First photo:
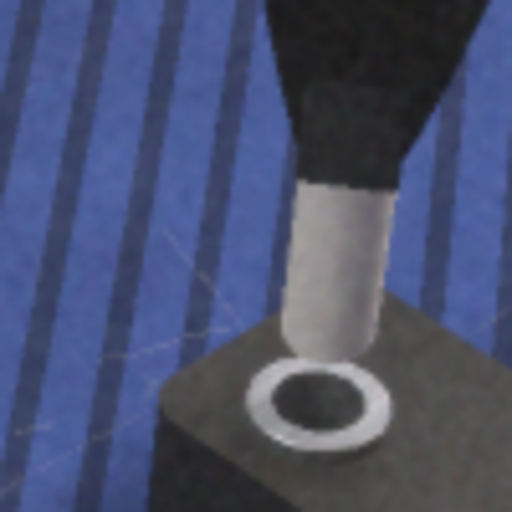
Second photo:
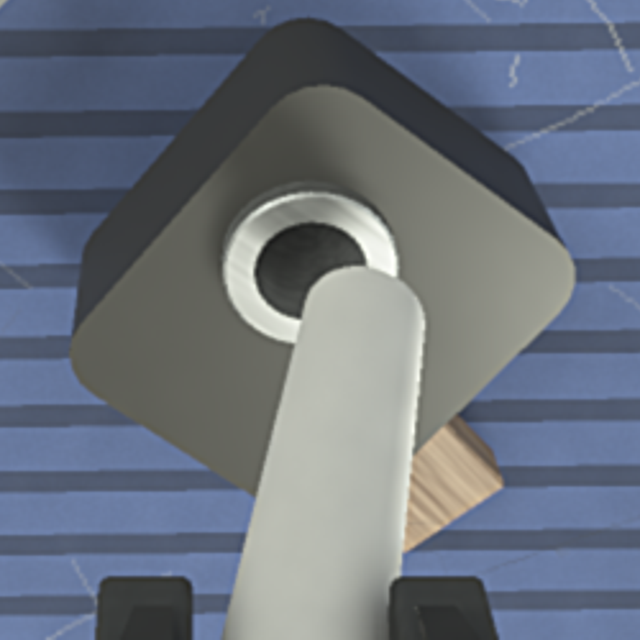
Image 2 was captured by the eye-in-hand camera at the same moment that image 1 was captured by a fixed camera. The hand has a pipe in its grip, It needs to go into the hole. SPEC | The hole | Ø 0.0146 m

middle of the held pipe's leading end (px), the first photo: [328, 326]
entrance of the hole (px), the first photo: [319, 401]
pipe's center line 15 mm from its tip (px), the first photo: [337, 262]
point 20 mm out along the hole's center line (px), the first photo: [334, 297]
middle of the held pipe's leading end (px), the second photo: [363, 319]
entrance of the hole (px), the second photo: [310, 272]
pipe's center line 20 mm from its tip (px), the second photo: [344, 427]
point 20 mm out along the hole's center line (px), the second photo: [327, 371]
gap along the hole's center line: 10 mm
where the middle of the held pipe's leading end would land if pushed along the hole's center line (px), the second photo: [353, 270]
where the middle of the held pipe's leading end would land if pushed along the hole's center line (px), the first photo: [321, 379]
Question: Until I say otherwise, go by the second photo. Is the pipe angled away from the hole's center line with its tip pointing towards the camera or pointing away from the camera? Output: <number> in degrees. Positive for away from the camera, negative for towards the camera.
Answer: 3
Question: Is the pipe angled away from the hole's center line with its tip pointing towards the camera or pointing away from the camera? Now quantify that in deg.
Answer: 3° away
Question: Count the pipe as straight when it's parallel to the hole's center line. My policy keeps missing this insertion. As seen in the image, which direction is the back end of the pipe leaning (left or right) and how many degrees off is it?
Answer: Left, 13 degrees
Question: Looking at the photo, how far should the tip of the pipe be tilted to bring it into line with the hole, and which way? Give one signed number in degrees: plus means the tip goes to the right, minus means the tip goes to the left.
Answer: -13°
